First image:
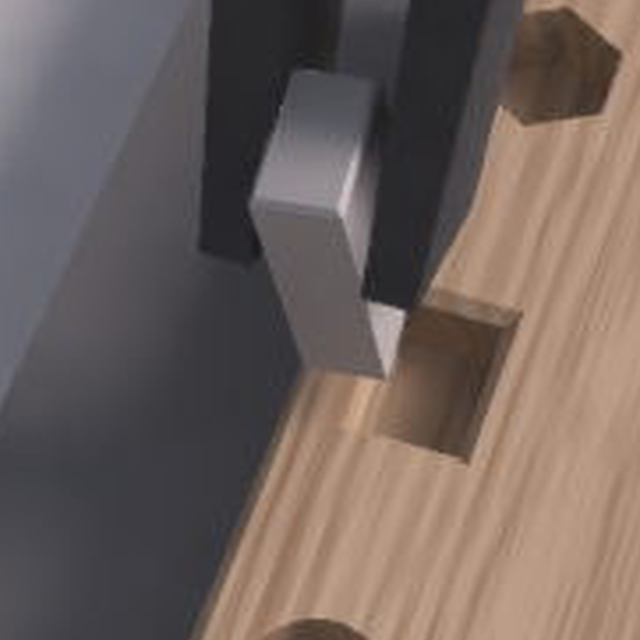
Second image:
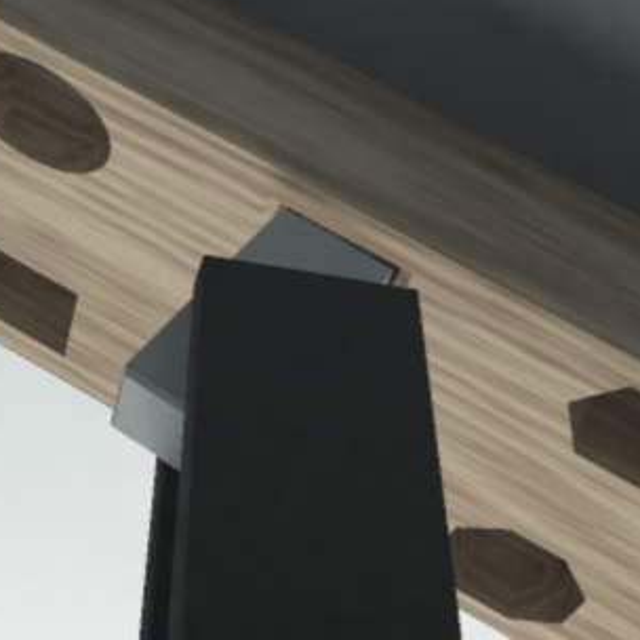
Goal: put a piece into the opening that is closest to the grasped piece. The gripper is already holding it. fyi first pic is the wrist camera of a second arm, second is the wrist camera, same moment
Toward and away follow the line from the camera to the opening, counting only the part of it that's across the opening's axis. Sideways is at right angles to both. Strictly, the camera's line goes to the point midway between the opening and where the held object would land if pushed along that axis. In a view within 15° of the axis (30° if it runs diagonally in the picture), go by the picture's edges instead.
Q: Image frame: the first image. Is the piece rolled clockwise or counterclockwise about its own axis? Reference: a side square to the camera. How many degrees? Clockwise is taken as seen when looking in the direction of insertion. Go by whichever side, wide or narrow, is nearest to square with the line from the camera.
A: clockwise, 28°
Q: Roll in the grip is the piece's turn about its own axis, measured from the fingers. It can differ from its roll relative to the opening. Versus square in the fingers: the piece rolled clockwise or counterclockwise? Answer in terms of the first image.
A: counterclockwise
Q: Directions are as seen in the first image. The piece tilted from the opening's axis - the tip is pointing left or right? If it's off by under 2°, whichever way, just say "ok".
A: right
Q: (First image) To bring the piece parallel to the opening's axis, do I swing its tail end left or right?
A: right
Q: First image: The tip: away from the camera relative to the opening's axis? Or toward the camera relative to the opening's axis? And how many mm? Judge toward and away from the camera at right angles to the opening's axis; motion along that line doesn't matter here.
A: away, 3.0 mm
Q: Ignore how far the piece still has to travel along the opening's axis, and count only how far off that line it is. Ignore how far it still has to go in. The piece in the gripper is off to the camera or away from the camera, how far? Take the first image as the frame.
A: Away from the camera, 3.0 mm.
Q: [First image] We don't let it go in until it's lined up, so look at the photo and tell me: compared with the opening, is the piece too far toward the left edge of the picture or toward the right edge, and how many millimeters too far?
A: Toward the left edge, 7.6 mm
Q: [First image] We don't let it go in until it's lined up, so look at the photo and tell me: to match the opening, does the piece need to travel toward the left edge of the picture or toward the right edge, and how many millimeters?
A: Toward the right edge, 7.6 mm
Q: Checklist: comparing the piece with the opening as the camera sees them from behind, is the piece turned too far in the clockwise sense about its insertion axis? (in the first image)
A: No
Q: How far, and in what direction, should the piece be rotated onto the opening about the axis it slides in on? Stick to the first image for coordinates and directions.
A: 4 degrees clockwise
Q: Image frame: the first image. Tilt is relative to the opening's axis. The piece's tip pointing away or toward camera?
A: away
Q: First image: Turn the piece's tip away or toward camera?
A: toward
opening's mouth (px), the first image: (432, 369)
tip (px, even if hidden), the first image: (363, 314)
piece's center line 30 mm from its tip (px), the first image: (320, 159)
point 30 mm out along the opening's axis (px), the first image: (443, 204)
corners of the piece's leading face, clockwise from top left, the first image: (344, 252), (414, 263), (383, 377), (311, 365)
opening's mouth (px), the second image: (323, 269)
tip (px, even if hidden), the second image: (328, 263)
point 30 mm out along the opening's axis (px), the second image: (218, 446)
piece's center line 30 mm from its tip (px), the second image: (195, 417)
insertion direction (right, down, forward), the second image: [0.41, -0.56, 0.72]
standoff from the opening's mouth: 5.8 mm
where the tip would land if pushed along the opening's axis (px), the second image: (346, 232)
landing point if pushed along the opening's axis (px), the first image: (363, 343)
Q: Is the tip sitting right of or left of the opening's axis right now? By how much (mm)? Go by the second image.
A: right, 0.2 mm
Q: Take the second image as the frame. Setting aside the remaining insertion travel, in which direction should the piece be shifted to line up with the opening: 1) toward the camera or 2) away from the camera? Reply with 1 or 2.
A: 2
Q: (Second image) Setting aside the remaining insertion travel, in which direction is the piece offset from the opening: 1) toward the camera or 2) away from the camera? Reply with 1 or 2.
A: 1
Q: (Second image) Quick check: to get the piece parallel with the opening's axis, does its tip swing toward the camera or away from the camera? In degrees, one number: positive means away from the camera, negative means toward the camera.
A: -6
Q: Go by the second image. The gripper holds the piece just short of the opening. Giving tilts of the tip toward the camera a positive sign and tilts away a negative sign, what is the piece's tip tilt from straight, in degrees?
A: -6°
